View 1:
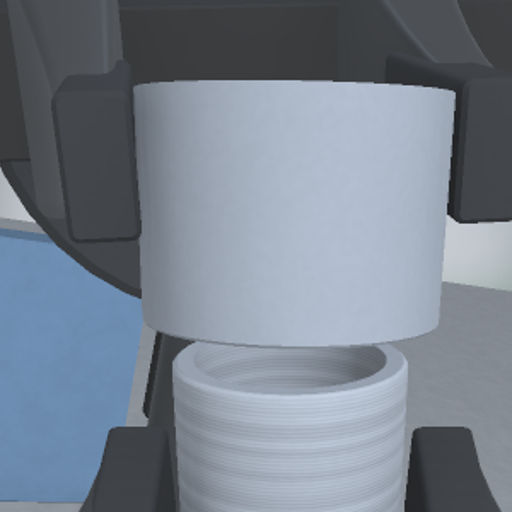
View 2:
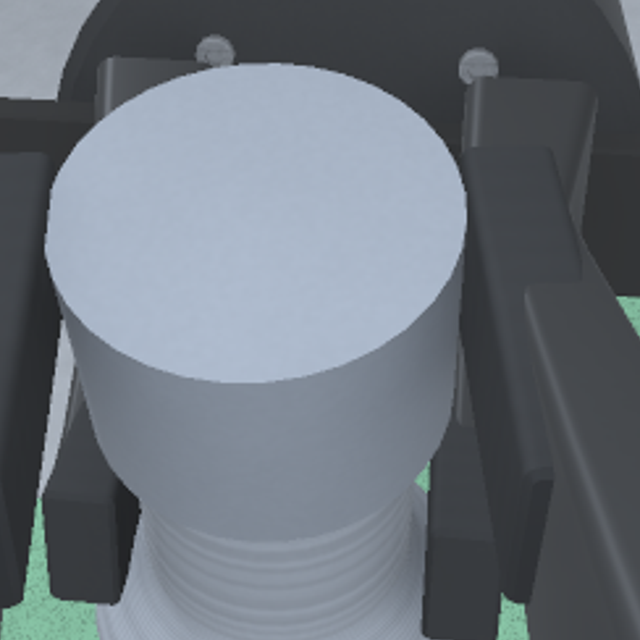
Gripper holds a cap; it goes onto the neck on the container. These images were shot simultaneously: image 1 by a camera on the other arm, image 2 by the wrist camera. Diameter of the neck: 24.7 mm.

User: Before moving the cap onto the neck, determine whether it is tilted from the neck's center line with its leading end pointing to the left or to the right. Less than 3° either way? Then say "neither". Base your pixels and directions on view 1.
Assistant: neither
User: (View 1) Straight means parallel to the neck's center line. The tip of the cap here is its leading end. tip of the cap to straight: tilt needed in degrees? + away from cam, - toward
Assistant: +5°
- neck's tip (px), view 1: [290, 357]
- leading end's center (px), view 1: [290, 319]
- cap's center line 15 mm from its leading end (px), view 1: [293, 165]
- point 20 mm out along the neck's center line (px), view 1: [290, 154]
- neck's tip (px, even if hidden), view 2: [272, 407]
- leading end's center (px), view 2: [270, 380]
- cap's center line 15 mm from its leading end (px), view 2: [258, 265]
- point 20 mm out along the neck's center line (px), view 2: [264, 241]
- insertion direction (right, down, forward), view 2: [0.05, 0.71, 0.70]
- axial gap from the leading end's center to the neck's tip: 3.9 mm
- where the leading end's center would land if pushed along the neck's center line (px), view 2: [271, 409]
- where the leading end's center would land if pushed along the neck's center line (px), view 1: [290, 356]
